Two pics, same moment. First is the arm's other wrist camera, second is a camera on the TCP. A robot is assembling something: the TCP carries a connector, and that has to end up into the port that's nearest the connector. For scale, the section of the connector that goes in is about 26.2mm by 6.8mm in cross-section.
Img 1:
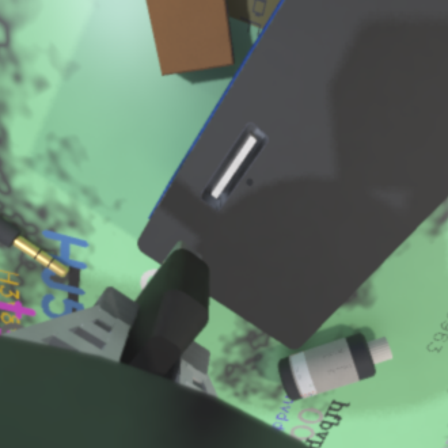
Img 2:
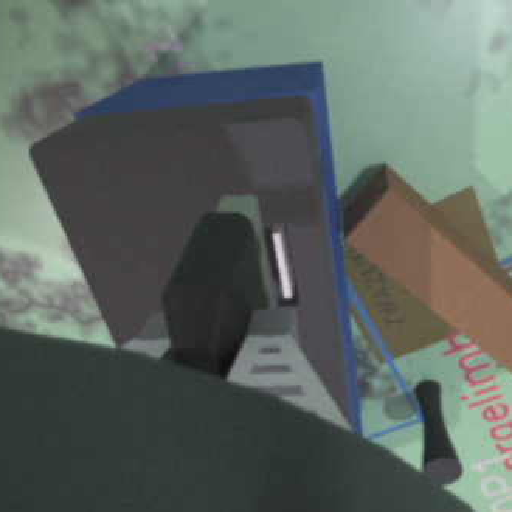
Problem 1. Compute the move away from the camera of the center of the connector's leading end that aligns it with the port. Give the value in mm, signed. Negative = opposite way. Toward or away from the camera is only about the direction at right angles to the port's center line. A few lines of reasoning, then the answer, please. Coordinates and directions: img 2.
Tip at [250, 258], port at [282, 268]
Gap along the axis ≈ 45.8 mm
Pushed straight in, it lands at [276, 183]
Its miss has a component of 78.4 px closer to the camera
Scale that way ≈ 3.3 px/mm
Offset = 78.4 / 3.3 = 23.8 mm
=> +23.8
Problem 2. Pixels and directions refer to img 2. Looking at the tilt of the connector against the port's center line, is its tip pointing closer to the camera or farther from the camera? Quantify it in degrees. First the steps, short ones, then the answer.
Tip at [250, 258]
30 mm back along its center line: [220, 356]
If it were straight, that would be at [220, 344]
The difference has a component of 11.7 px farther from the camera
At about 5.06 px/mm, that's 11.7 / 5.06 = 2.3 mm
Its rear end leans asin(2.3 / 30) = 4° that way, so its tip points closer to the camera
=> Closer, 4°
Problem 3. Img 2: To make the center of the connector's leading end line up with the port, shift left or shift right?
Right
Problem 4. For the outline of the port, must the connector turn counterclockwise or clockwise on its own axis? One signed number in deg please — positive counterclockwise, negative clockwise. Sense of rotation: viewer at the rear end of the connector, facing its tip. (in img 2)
+3
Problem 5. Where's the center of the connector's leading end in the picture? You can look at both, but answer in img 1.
[160, 288]
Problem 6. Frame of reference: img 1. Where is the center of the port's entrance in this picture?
[233, 168]
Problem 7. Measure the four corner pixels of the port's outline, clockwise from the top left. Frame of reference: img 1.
[249, 121], [269, 138], [218, 211], [199, 197]
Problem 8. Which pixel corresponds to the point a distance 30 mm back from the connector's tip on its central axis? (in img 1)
[145, 351]
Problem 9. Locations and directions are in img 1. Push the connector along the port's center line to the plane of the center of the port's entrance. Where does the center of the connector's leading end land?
[182, 227]
